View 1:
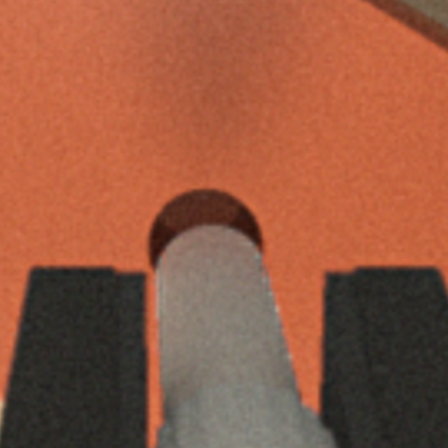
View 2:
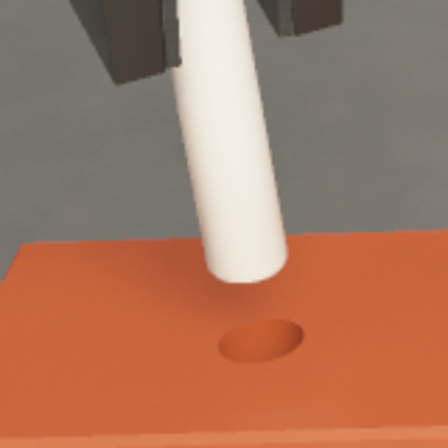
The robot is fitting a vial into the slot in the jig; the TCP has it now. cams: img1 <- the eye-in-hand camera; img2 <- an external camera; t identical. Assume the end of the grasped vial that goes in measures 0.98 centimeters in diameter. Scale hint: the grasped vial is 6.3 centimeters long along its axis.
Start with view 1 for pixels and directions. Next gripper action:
It's lined up and straight, so guide it straight in.
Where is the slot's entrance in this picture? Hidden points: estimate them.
(205, 246)
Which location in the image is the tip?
(211, 279)
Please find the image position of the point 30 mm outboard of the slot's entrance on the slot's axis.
(219, 337)
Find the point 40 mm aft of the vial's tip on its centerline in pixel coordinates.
(235, 429)
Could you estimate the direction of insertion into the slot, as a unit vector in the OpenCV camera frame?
[0.00, 0.01, 1.00]
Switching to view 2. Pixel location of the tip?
(248, 265)
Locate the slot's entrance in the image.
(261, 340)
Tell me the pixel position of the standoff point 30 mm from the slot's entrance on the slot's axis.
(222, 128)
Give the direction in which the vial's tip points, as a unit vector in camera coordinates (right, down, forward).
[0.05, 0.86, 0.51]
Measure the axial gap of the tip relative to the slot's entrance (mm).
11.0 mm
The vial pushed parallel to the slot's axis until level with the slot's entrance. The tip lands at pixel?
(262, 341)
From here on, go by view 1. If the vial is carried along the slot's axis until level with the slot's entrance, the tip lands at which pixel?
(206, 249)
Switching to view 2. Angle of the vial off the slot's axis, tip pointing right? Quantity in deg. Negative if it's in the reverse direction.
0.0
